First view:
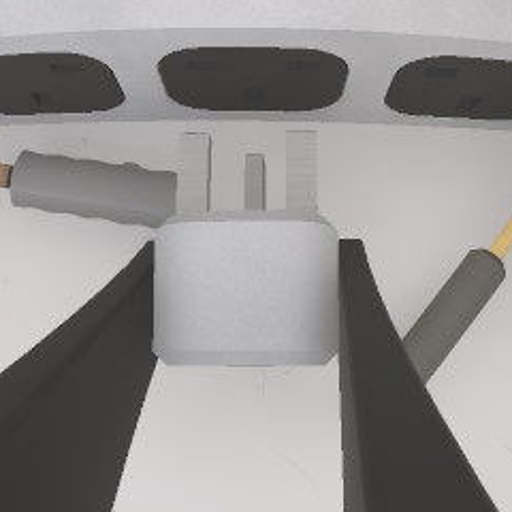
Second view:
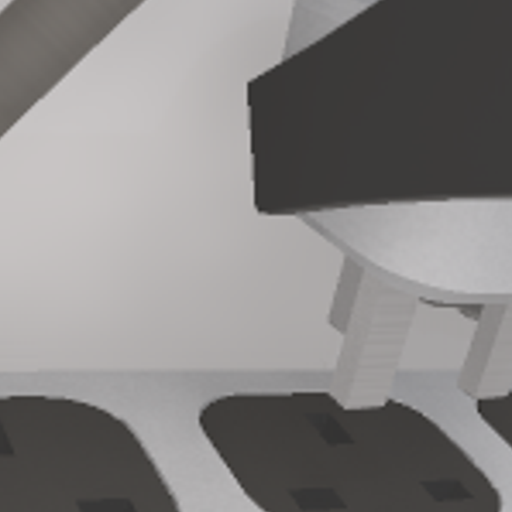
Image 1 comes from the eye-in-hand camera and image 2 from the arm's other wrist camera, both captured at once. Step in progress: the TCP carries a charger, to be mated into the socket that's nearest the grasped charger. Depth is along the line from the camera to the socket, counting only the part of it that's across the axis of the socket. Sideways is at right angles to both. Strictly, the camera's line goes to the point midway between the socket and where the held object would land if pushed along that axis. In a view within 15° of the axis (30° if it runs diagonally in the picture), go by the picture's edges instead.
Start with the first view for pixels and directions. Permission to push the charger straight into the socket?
No. Roll the charger 4 degrees clockwise, as seen from its tail end. Then push it straight in.

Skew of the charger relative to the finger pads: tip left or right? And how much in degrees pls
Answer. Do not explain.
0 degrees
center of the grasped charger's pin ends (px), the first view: (252, 147)
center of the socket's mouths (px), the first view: (253, 83)
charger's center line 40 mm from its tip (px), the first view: (250, 330)
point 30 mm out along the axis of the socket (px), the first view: (250, 211)
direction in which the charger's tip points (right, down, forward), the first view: [-0.01, -0.99, 0.12]
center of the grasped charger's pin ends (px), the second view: (381, 361)
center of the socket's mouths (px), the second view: (352, 456)
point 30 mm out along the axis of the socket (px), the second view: (413, 267)
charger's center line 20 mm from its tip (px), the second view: (421, 228)
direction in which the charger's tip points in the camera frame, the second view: [-0.14, 0.86, 0.49]
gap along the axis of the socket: 15.5 mm
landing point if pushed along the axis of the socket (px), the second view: (350, 454)
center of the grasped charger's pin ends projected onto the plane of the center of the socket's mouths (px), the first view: (254, 83)
